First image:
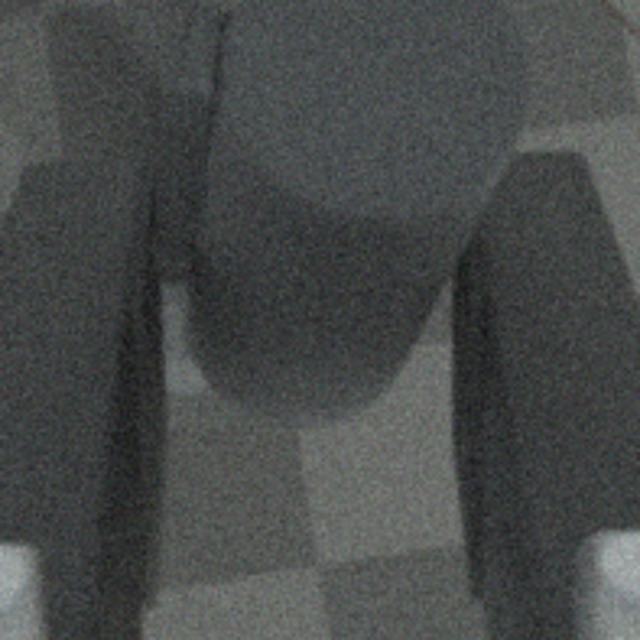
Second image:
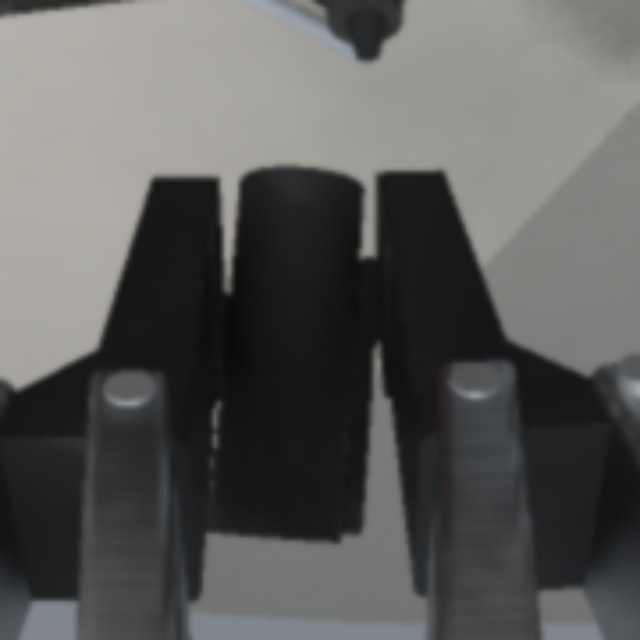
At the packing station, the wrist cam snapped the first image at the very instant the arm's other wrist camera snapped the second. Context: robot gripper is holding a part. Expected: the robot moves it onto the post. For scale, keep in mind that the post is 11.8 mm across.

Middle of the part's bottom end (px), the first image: [299, 312]
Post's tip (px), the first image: [177, 325]
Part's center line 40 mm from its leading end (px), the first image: [366, 100]
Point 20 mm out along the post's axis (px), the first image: [159, 330]
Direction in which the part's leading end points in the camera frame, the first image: [-0.08, 0.44, 0.89]
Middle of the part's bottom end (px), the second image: [302, 183]
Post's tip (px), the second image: [368, 54]
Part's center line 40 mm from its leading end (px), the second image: [276, 501]
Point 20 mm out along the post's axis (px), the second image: [378, 179]
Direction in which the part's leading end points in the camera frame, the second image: [0.08, -0.92, 0.38]
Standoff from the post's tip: 19.6 mm
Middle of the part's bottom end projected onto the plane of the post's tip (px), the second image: [298, 60]
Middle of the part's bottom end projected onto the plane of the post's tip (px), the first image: [302, 310]

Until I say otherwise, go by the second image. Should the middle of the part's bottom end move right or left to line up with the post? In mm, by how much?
Right, 9.5 mm

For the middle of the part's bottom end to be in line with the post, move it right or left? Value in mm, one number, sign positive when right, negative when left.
9.5

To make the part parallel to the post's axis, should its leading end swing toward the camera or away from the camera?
Away

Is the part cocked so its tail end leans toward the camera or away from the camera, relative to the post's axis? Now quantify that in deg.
Away, 16°
